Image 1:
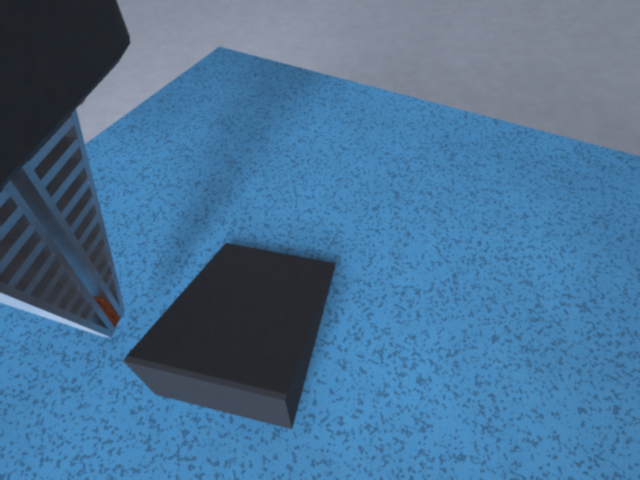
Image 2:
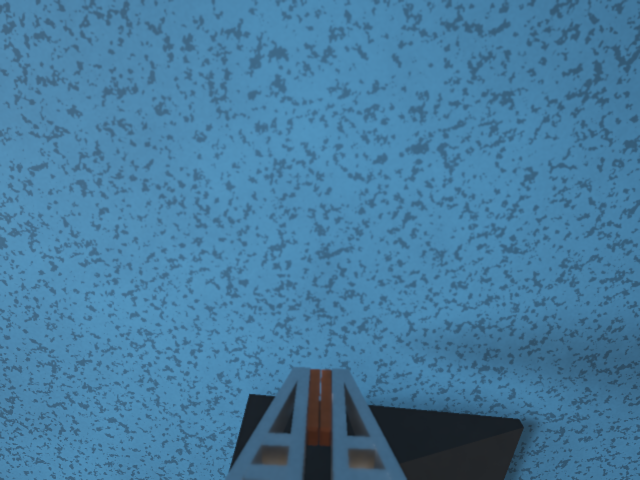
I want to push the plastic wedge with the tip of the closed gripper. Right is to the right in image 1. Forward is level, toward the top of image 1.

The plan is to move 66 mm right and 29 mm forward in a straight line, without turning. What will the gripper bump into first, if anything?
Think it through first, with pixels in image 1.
Path of the gripper's tip: [113, 323] to [279, 263]
Height above the table: 16 mm to 16 mm
After 25 mm, a finger hits the plastic wedge at [168, 309].
Answer: The plastic wedge
